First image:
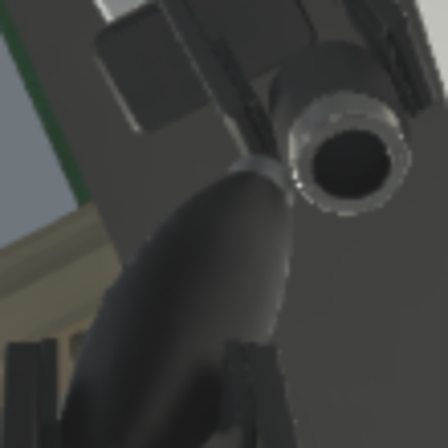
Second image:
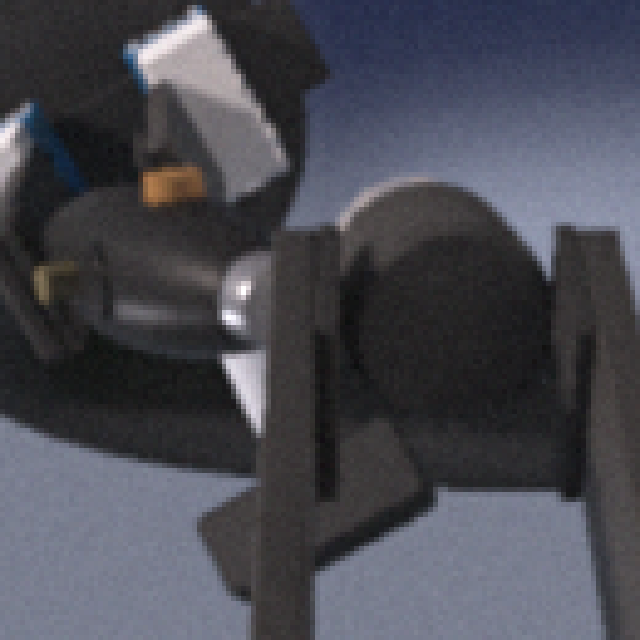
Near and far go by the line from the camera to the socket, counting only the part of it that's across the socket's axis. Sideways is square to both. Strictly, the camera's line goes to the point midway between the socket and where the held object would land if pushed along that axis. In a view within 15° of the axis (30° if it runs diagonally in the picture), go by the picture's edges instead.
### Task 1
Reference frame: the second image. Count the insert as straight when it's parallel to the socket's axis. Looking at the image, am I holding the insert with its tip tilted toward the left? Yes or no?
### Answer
No

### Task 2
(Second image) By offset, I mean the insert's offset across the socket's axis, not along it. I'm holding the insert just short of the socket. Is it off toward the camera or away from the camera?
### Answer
It's off away from the camera.

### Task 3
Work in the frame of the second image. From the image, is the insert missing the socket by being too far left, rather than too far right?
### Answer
Yes

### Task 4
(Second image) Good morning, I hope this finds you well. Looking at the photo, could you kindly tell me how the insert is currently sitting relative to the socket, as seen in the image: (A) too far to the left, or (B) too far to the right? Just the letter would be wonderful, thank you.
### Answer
A

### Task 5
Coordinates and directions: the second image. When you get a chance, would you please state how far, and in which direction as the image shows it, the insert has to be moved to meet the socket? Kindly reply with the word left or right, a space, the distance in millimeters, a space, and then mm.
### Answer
right 15.0 mm
